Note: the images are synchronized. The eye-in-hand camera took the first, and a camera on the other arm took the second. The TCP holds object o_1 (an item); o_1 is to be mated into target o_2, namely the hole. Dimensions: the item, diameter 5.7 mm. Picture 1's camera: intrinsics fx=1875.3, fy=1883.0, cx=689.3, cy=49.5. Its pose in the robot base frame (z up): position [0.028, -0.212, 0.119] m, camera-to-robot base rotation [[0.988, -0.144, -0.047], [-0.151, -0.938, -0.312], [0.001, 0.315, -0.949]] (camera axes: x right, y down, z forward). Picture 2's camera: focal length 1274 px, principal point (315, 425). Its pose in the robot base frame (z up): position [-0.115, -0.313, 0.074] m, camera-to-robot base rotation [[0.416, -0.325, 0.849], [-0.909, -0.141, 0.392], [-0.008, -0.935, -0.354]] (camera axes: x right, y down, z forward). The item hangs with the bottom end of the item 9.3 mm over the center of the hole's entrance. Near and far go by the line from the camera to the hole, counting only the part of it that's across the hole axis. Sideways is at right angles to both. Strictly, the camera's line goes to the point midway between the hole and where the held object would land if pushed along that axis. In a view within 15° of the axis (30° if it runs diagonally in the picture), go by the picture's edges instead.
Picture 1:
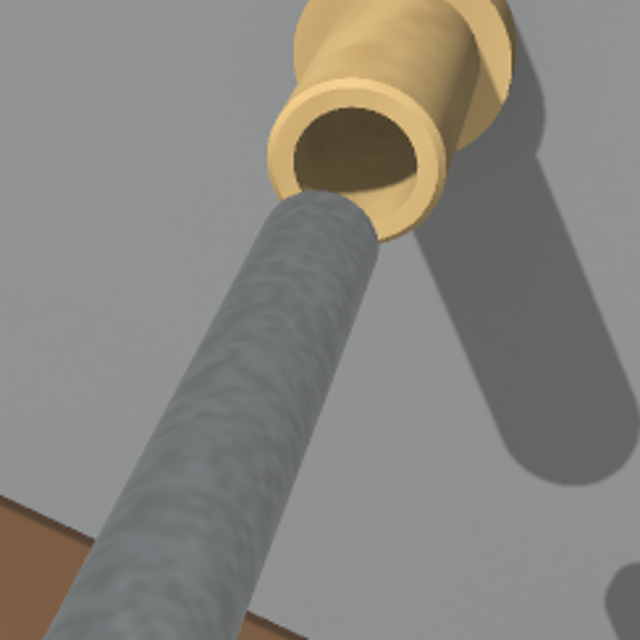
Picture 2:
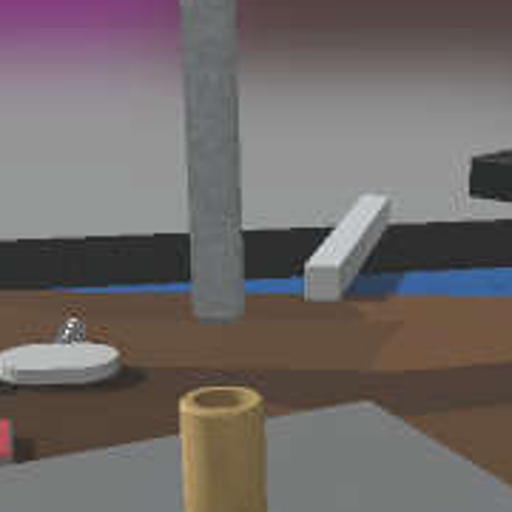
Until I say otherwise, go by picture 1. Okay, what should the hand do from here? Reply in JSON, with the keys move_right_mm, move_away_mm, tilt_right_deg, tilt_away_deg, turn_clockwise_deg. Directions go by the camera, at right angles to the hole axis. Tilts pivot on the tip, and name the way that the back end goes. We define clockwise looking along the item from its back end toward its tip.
{"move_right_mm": 0.0, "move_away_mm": 0.0, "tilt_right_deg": 0, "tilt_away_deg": 0, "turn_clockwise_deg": 0}
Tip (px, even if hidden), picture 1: (323, 236)
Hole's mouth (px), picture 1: (355, 165)
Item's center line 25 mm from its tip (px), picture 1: (196, 520)
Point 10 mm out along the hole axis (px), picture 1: (320, 243)
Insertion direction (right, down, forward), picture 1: [0.00, -0.32, 0.95]
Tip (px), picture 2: (219, 320)
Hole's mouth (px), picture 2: (221, 398)
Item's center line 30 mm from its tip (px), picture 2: (209, 38)
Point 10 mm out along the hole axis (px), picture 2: (218, 313)
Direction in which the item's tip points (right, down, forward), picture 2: [0.01, 0.94, 0.35]
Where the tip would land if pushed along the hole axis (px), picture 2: (221, 398)
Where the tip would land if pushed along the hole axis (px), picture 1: (355, 165)
